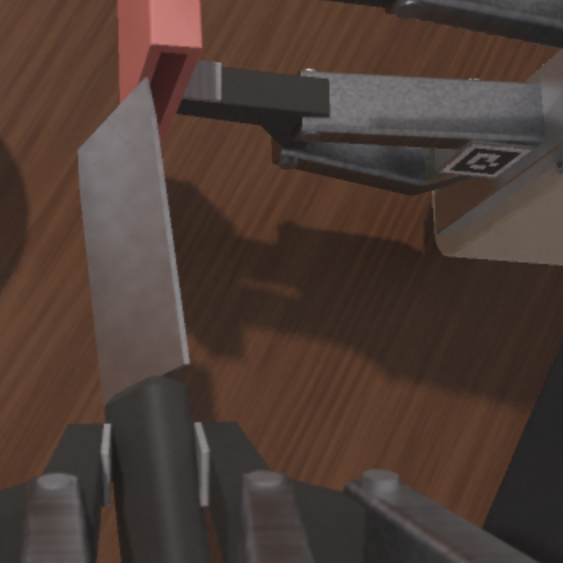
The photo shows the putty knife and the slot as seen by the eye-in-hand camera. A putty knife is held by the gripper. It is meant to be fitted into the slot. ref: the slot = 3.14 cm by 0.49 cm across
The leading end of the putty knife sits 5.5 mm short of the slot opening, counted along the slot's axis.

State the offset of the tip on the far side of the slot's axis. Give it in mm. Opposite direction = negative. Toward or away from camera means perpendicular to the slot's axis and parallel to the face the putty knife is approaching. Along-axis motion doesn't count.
-3.6
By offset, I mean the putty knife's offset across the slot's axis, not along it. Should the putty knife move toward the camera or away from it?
away
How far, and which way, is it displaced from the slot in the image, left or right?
9.2 mm left
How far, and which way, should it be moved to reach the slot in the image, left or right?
9.2 mm right
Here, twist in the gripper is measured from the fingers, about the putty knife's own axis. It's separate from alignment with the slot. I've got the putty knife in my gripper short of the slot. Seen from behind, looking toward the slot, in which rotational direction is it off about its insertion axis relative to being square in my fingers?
Clockwise
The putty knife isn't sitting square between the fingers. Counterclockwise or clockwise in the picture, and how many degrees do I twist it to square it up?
Counterclockwise, 31°
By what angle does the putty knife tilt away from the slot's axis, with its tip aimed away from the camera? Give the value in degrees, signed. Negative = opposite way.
3
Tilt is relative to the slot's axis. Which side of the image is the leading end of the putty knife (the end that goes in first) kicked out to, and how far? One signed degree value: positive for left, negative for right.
5°
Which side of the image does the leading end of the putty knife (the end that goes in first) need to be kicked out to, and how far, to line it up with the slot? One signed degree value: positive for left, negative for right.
-5°
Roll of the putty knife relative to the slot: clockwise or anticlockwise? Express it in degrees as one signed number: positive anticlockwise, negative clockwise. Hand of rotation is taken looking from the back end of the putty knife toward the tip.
-21
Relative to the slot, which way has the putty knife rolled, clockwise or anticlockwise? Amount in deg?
21 degrees clockwise
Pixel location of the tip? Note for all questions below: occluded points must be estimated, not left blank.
(110, 116)
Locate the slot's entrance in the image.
(157, 98)
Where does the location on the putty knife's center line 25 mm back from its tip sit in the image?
(125, 237)
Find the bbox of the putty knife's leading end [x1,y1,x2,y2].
[77, 77, 147, 150]
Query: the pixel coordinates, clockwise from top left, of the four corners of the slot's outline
(161, 52), (188, 54), (155, 136), (132, 135)
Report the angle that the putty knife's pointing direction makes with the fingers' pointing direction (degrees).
63
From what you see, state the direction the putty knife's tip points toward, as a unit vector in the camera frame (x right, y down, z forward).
[-0.12, -0.96, 0.26]
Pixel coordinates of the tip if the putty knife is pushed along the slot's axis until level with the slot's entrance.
(110, 89)
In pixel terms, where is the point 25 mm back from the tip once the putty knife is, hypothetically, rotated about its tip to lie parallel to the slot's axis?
(113, 240)
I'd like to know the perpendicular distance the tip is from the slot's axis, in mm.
9.9
